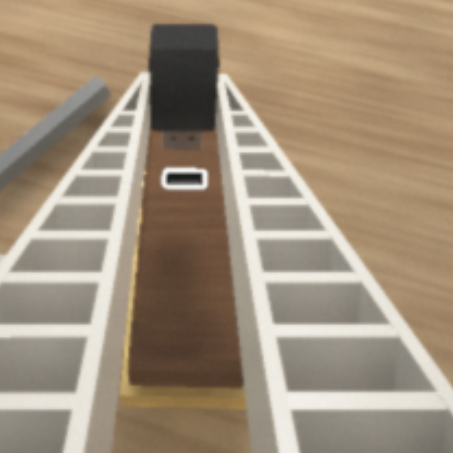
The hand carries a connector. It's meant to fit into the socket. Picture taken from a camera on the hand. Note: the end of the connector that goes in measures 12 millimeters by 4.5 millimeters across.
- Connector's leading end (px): (182, 144)
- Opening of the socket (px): (184, 178)
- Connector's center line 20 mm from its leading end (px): (183, 100)
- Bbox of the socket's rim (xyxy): [165, 171, 203, 185]
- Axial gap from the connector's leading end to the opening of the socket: 18.5 mm
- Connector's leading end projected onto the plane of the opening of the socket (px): (182, 178)
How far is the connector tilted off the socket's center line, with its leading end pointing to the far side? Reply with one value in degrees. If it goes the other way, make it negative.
-2
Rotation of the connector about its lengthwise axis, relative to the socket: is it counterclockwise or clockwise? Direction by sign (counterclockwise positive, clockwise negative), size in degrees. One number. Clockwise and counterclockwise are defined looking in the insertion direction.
1
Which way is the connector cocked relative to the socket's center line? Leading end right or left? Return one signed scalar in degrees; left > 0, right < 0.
0
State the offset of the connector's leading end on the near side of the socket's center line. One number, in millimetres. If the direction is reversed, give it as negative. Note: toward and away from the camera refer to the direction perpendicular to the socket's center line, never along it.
-0.1
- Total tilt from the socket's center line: 2°
